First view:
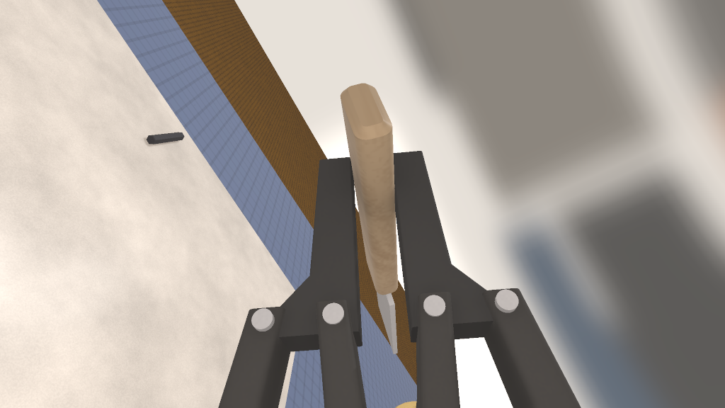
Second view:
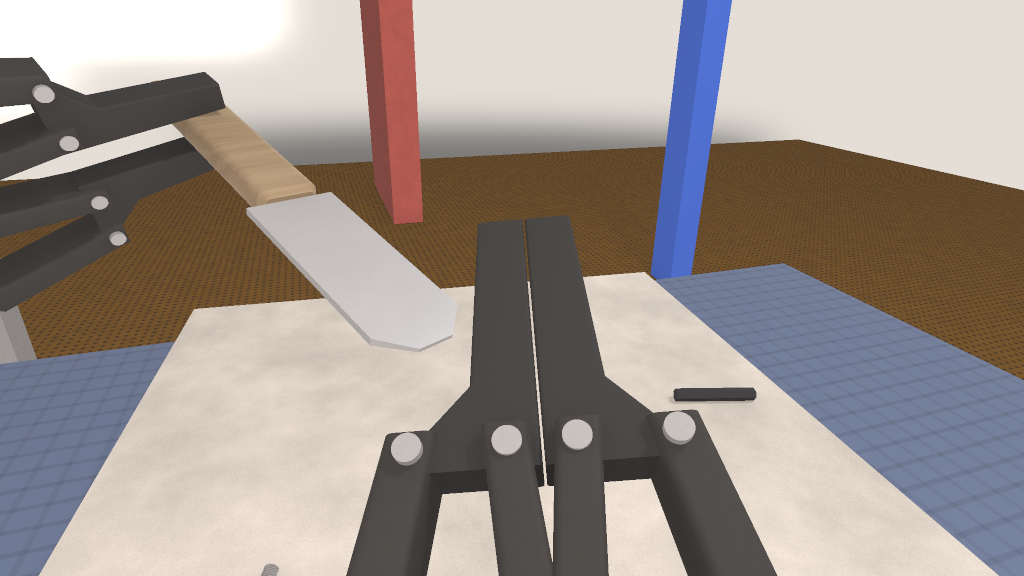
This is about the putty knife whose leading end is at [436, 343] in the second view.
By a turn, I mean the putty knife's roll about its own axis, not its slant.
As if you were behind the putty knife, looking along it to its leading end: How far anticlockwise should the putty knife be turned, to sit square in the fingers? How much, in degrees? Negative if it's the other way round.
-12
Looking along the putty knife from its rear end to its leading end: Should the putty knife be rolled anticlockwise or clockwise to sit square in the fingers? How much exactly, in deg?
Clockwise, 12°
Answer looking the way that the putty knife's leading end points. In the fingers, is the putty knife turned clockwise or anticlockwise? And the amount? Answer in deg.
Anticlockwise, 12°
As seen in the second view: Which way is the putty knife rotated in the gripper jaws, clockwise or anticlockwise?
Clockwise
